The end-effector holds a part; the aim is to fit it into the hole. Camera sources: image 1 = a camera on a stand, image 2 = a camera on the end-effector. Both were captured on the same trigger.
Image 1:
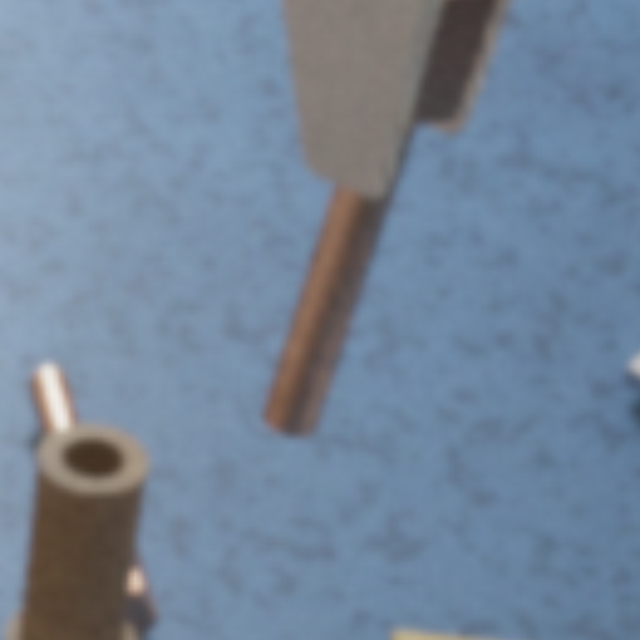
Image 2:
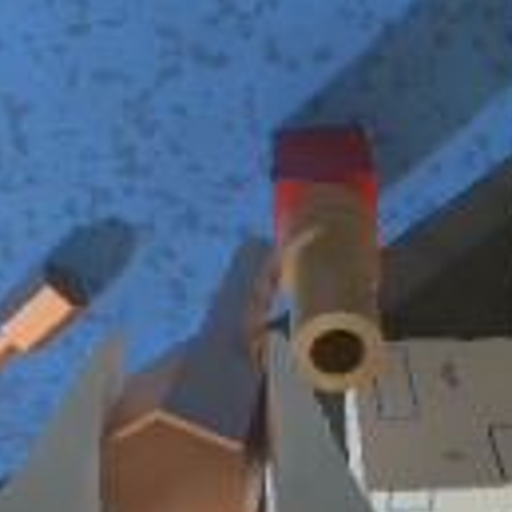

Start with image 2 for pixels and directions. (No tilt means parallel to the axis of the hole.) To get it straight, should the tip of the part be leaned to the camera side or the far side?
Lean it 5° to the camera side.
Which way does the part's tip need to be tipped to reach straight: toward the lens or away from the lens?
Toward the lens, by 5°.
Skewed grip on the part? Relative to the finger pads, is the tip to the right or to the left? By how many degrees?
9° right
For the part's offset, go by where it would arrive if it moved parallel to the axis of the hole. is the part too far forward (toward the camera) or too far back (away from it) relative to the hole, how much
too far forward, 22.2 mm
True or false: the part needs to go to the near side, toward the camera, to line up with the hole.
False
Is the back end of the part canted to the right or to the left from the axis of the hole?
Left
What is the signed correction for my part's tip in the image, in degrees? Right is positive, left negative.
-5°
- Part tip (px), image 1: (289, 420)
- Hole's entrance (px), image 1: (93, 458)
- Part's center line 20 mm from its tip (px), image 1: (330, 295)
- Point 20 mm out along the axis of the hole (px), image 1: (108, 337)
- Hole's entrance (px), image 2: (337, 352)
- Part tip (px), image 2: (258, 259)
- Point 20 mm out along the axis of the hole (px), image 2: (343, 414)
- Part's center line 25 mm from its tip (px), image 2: (235, 321)
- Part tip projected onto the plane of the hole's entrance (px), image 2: (260, 232)
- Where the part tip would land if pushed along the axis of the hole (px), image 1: (278, 483)
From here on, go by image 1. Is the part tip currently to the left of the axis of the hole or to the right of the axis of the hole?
Right
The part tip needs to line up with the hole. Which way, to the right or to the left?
Left
